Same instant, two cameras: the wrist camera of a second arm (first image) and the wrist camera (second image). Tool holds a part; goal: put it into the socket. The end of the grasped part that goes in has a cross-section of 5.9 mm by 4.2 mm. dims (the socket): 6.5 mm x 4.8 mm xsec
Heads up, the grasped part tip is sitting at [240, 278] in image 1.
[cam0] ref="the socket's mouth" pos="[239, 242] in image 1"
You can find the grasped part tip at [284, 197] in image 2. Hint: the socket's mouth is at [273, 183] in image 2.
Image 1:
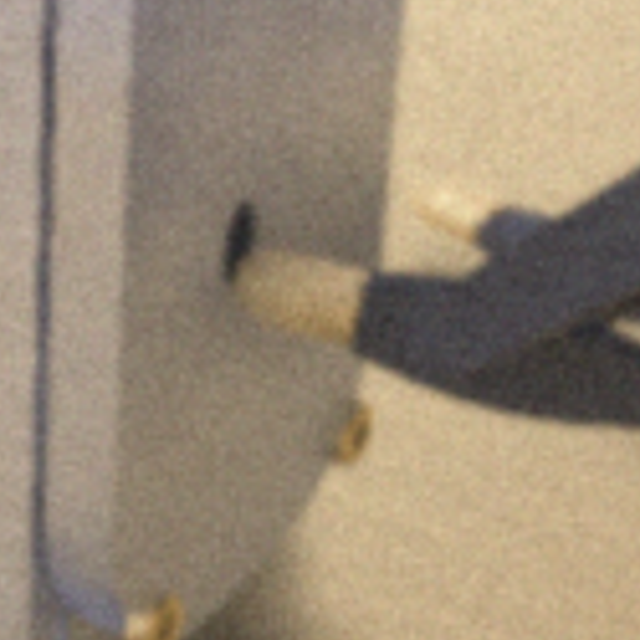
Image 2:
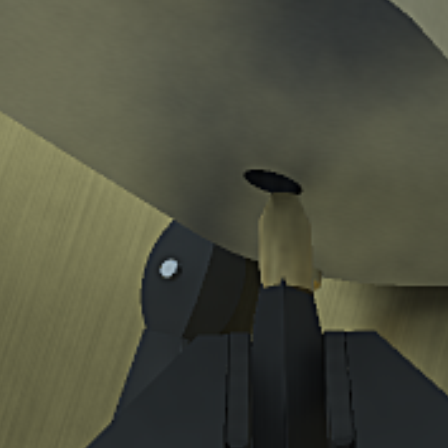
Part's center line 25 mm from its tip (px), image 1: [589, 374]
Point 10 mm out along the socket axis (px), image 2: [253, 291]
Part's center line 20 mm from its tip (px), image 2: [291, 417]
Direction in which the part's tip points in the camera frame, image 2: [-0.03, -0.92, 0.40]
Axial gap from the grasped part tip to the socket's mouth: 0 mm
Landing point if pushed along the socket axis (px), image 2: [285, 193]
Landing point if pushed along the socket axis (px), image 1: [235, 277]

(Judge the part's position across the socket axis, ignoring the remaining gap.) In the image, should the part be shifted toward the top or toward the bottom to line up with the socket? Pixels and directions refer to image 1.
Toward the top

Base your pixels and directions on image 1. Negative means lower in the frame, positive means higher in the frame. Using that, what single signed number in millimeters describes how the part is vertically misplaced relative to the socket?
-2 mm

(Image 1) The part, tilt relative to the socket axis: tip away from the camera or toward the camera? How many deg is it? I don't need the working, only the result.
Toward, 11°

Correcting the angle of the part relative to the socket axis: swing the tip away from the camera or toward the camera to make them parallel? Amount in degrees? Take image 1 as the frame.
Away, 11°

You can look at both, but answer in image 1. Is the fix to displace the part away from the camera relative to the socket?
No

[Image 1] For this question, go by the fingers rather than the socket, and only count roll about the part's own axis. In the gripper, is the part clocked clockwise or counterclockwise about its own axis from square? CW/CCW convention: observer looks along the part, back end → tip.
Counterclockwise

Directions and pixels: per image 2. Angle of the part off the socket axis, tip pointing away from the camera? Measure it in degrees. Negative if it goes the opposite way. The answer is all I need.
1
